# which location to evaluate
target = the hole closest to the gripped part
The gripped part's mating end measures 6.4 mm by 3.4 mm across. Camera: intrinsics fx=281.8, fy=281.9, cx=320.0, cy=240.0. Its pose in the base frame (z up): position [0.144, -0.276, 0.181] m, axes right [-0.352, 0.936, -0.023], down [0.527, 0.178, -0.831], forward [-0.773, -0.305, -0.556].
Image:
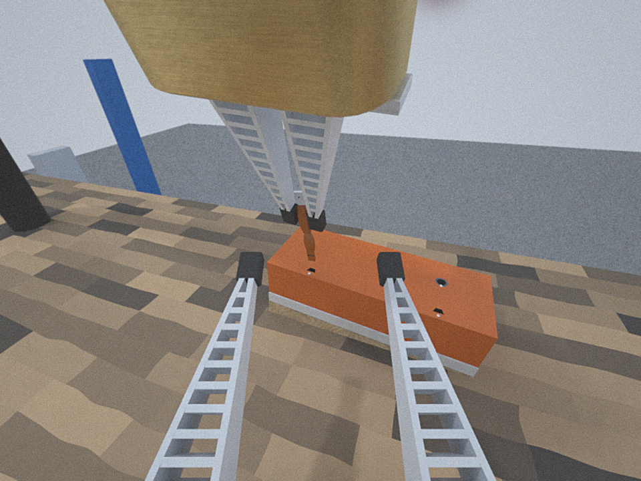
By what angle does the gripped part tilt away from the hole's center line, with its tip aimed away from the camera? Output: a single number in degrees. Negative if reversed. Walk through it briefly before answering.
Tip at (312, 259)
50 mm back along its center line: (301, 200)
If it were straight, that would be at (315, 202)
The difference has a component of 3.1 px further from the camera
At about 0.68 px/mm, that's 3.1 / 0.68 = 4.6 mm
Its tail end leans asin(4.6 / 50) = 5° that way, so its tip points nearer to the camera
=> -5

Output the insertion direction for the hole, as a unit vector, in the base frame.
[0.00, -0.08, -1.00]

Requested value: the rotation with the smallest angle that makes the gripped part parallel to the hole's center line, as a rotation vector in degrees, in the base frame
[-12, 1, 0]

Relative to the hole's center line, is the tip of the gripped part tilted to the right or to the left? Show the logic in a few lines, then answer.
Tip at (312, 259)
50 mm back along its center line: (301, 200)
If it were straight, that would be at (315, 202)
The difference has a component of 14.3 px to the left
At about 1.45 px/mm, that's 14.3 / 1.45 = 9.9 mm
Its tail end leans asin(9.9 / 50) = 11° that way, so its tip points to the right
=> right

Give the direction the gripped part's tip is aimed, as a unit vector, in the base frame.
[0.01, 0.14, -0.99]
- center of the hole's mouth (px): (311, 269)
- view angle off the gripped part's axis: 57°
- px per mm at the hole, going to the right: 1.2
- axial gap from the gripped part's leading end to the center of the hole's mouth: 9.5 mm
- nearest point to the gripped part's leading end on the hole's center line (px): (312, 260)
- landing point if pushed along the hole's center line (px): (312, 268)
